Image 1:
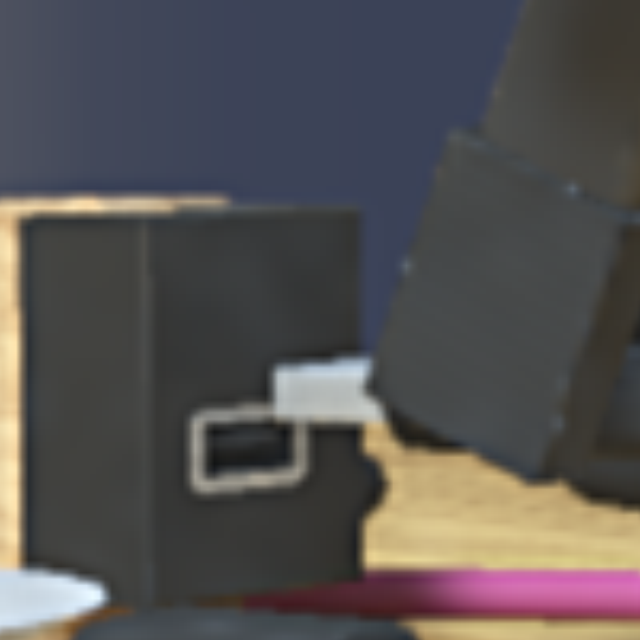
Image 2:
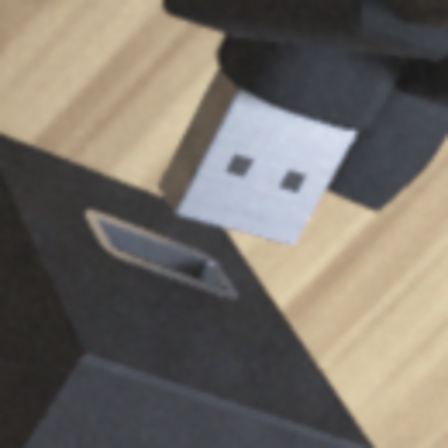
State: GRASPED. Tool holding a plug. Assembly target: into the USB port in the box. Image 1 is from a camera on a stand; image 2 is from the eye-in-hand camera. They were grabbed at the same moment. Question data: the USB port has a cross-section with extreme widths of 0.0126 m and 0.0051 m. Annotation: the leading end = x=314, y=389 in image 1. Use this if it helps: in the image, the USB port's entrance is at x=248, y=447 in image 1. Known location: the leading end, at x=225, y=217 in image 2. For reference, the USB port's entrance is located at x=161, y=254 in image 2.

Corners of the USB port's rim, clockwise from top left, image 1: x=199, y=423, x=295, y=414, x=296, y=470, x=200, y=480
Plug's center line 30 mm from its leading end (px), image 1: x=595, y=400
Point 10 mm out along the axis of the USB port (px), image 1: x=332, y=451
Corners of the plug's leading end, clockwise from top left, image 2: x=155, y=186, x=273, y=219, x=294, y=248, x=173, y=215
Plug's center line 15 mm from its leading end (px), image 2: x=306, y=62
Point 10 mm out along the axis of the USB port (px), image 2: x=221, y=162
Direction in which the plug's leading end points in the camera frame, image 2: [-0.41, 0.88, 0.26]
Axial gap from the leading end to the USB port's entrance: 7.5 mm
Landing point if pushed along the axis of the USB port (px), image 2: x=178, y=289
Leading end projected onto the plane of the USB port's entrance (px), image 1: x=251, y=386
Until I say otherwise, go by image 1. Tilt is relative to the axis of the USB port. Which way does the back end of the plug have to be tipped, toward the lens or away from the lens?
Toward the lens
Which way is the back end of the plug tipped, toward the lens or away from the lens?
Away from the lens
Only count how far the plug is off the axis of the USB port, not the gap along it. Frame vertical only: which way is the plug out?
Toward the top
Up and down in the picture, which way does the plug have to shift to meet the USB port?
Down
